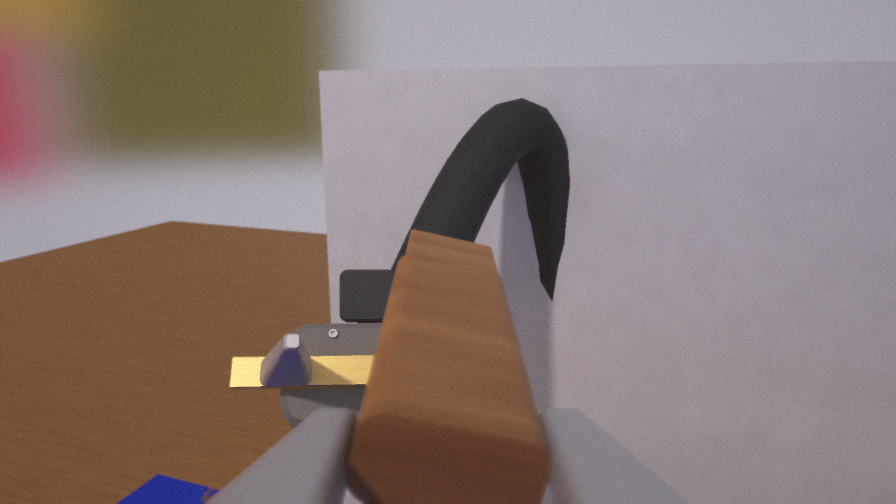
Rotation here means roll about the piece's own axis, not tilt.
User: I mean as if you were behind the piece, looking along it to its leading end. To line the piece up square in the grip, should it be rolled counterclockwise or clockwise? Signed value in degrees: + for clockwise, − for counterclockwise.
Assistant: -13
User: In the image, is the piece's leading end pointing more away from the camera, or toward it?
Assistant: Away
